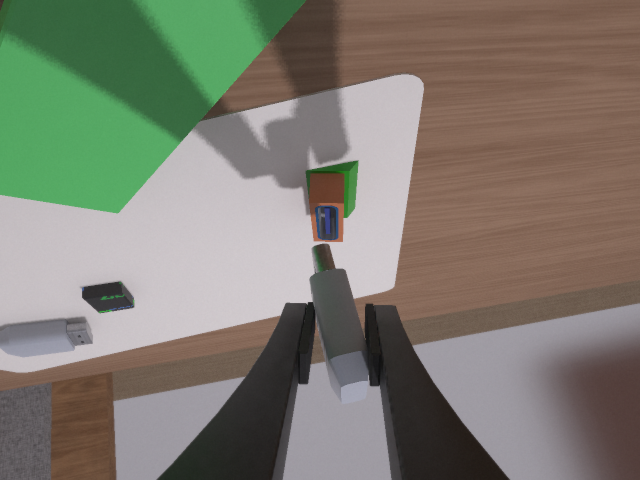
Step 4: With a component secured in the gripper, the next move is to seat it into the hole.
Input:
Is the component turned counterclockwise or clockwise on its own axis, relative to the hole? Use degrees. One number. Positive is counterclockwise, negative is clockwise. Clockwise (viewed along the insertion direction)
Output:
0.0

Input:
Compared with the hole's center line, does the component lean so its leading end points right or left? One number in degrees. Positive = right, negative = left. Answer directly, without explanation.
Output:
-14.2

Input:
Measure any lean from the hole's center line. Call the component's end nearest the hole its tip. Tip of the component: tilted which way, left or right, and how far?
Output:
14.2° to the left

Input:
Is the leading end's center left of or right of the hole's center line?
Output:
Left

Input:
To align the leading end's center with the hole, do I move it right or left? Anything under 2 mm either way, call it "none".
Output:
none

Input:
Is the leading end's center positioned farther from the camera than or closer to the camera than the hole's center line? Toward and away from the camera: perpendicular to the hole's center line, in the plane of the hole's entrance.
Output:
Closer

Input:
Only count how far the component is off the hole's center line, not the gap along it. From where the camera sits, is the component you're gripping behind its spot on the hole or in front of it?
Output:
In front

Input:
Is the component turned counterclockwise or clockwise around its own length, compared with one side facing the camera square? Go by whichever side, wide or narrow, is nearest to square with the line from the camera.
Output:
Clockwise

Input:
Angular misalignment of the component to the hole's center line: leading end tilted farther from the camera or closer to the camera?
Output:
Farther

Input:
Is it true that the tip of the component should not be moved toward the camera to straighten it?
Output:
No

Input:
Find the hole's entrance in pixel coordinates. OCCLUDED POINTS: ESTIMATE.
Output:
(327, 224)

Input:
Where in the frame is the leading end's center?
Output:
(322, 266)

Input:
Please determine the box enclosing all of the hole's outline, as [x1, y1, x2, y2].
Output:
[317, 206, 335, 239]

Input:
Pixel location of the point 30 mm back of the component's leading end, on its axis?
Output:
(345, 360)

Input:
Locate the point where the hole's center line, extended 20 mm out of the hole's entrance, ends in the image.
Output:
(325, 278)

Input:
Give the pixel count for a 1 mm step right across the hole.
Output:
2.8

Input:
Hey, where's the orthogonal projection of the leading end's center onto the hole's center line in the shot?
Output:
(325, 282)

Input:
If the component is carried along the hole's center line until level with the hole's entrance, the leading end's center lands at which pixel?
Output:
(324, 203)
